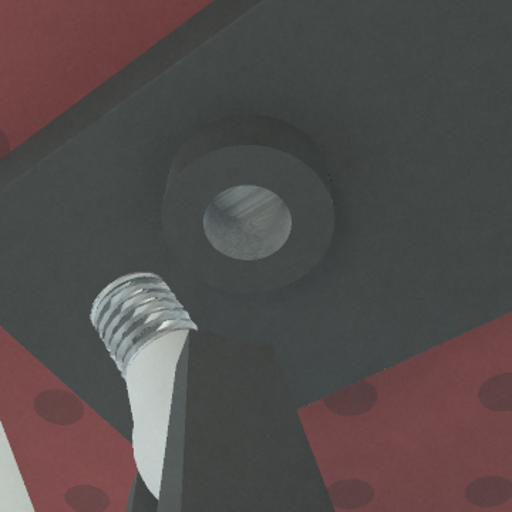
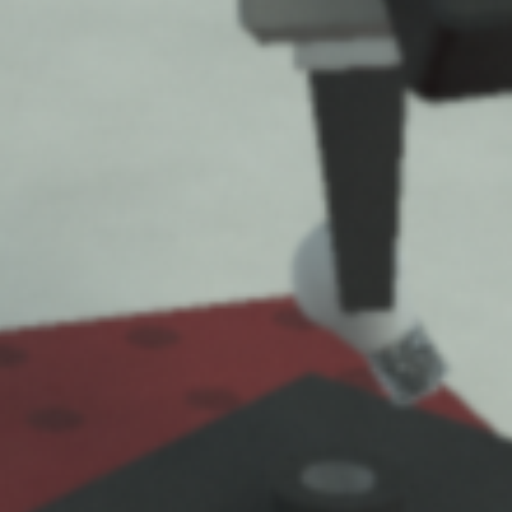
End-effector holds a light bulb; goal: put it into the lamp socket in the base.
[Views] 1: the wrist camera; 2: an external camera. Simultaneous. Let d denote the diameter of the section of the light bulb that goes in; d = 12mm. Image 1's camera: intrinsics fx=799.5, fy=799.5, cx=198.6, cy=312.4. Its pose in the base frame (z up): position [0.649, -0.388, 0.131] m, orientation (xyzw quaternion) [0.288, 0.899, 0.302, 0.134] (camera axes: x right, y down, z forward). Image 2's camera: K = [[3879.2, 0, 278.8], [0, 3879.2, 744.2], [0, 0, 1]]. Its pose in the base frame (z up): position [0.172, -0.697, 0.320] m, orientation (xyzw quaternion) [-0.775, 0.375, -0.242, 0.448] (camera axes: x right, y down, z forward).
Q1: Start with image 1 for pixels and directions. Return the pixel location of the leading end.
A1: (127, 301)

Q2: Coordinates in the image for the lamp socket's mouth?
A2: (247, 223)

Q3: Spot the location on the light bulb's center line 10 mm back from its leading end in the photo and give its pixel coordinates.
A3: (160, 351)

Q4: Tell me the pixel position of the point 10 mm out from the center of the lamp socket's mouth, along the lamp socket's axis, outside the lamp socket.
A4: (245, 261)

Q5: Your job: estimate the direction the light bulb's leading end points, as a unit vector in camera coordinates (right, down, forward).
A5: [-0.48, -0.68, 0.55]

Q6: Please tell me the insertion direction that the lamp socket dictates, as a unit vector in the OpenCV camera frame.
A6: [0.07, -0.62, 0.78]

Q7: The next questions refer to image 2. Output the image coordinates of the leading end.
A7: (422, 386)

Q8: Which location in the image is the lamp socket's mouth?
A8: (338, 478)

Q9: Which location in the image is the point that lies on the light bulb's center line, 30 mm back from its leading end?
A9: (333, 251)

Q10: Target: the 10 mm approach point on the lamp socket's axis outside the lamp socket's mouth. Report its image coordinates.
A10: (341, 426)

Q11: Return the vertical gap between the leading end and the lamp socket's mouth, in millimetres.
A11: 14.7 mm

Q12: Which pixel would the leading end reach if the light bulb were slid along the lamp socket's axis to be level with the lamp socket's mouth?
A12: (418, 460)

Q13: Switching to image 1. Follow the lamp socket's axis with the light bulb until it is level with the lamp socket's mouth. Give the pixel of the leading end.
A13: (140, 243)

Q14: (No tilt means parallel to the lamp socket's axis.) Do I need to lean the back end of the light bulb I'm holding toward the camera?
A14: Yes.

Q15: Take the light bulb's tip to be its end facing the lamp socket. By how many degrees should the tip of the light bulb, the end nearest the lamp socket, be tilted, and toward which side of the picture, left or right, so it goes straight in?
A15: 33.9° to the right

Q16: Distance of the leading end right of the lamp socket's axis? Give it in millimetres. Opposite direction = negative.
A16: -15.7

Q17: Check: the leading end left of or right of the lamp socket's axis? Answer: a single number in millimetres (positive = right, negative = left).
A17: -15.7

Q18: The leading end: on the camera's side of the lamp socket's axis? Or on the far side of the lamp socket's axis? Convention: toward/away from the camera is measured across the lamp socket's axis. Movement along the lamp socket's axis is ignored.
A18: Far side

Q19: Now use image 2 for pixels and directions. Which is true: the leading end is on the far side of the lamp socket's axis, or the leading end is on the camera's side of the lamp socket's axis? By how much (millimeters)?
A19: Far side, 9.2 mm
